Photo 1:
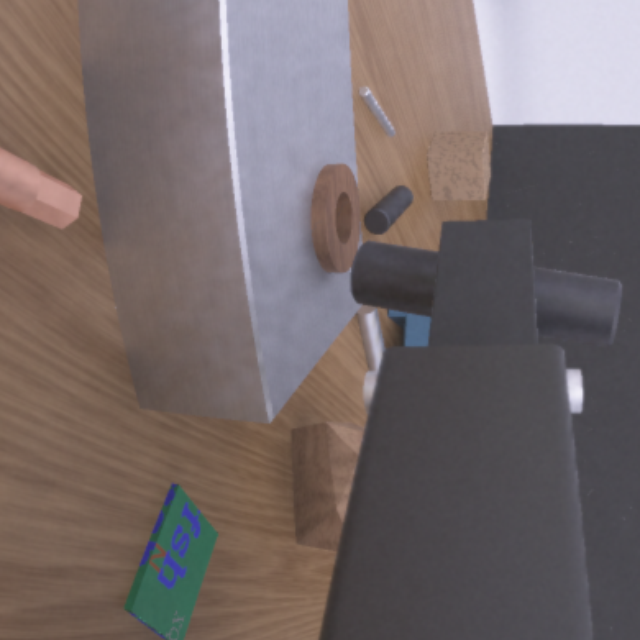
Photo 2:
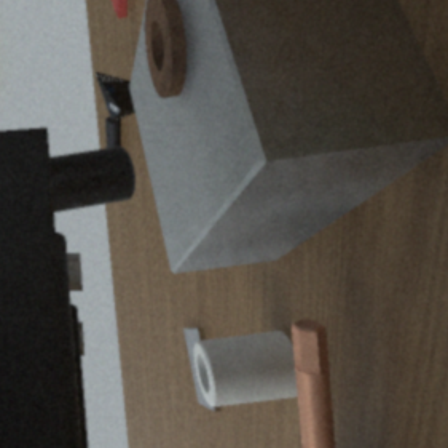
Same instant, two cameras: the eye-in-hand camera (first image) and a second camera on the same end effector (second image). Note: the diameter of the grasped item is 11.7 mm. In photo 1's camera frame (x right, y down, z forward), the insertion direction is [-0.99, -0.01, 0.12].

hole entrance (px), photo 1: [344, 218]
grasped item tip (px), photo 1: [360, 271]
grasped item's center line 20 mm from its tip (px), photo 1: [466, 289]
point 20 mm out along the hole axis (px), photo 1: [428, 217]
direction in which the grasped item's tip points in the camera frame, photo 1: [-0.98, -0.16, 0.16]
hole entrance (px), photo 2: [157, 45]
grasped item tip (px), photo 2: [127, 172]
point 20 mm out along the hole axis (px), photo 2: [74, 58]
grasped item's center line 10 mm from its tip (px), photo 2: [82, 179]
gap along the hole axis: 14 mm
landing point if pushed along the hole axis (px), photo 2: [190, 163]
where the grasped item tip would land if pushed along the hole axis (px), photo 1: [292, 270]
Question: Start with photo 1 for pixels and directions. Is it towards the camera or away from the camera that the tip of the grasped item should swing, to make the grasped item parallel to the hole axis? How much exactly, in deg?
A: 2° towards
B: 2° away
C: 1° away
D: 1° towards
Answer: A
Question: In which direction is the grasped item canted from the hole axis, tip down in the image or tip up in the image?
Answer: up
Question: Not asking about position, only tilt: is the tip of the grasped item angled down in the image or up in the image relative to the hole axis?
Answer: up
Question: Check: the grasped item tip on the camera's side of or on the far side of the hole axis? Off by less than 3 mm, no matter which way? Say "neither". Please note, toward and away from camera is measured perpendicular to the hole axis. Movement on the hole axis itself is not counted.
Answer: camera's side
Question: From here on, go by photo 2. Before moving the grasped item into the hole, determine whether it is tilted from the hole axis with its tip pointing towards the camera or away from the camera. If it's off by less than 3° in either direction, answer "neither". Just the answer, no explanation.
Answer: away
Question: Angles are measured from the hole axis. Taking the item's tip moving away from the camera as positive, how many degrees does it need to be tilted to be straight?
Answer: -9°
